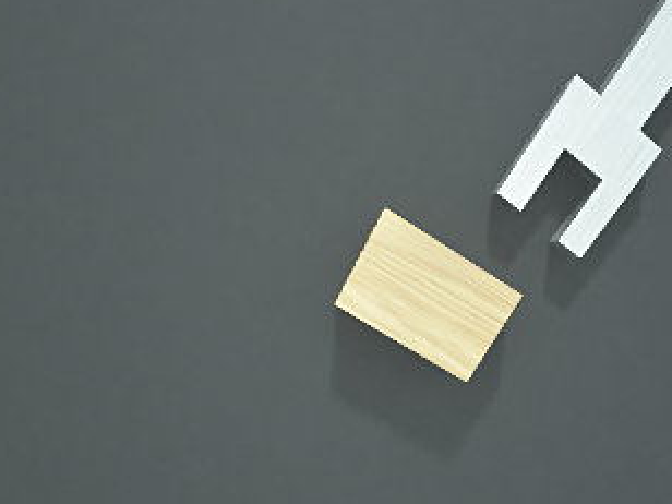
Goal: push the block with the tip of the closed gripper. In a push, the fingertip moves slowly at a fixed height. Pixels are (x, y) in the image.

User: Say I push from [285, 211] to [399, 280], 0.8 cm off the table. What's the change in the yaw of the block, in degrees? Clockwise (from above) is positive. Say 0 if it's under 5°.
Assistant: 0

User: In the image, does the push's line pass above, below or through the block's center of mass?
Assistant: Through it

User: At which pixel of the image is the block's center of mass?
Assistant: [425, 298]
